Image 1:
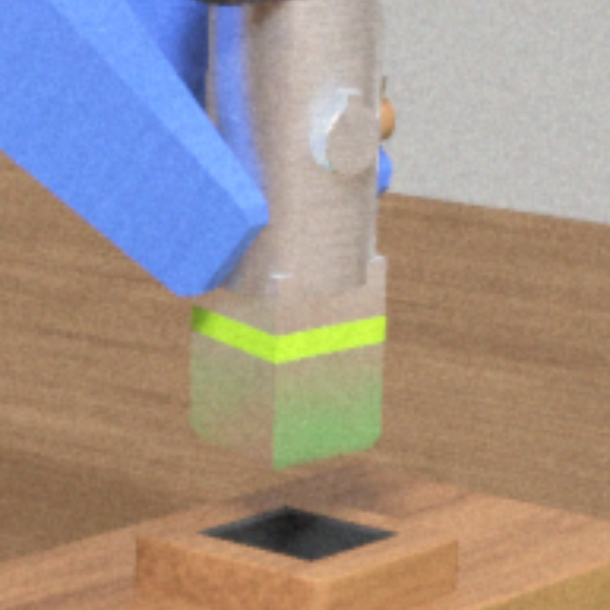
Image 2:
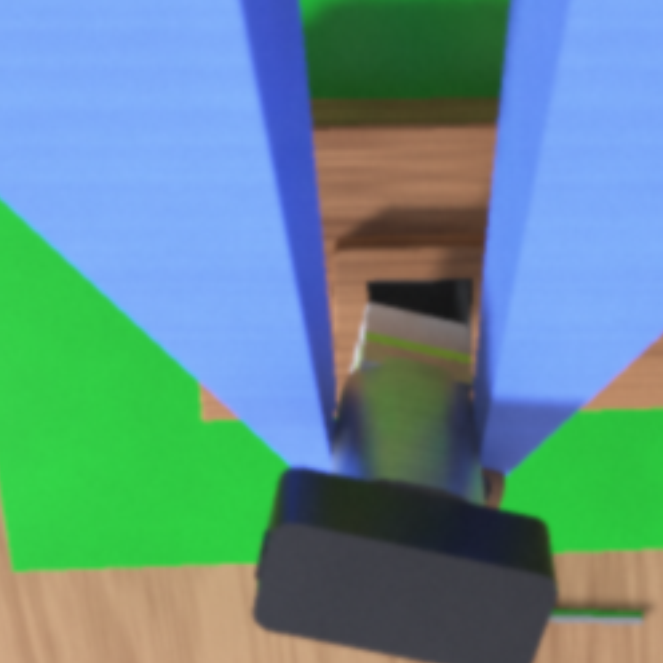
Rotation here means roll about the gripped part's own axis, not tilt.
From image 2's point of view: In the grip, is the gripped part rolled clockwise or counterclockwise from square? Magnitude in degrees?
Clockwise, 14 deg
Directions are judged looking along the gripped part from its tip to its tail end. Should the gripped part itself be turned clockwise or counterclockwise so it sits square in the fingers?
Clockwise
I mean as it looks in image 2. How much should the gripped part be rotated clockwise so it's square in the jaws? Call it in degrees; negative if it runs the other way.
-14
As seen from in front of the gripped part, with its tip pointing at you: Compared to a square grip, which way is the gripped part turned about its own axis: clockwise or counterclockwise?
Counterclockwise
